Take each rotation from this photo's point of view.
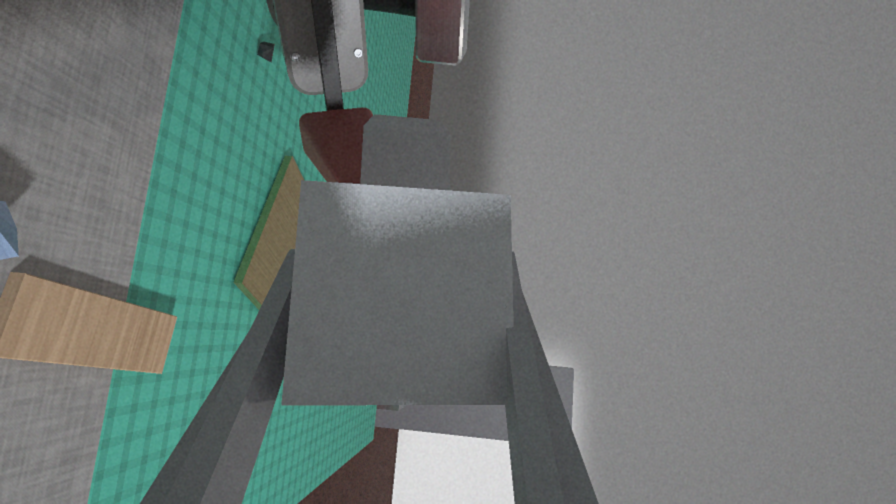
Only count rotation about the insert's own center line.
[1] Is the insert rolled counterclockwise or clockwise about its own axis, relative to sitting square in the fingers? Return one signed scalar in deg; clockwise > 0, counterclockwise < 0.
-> 9

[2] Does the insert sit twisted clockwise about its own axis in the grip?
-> Yes
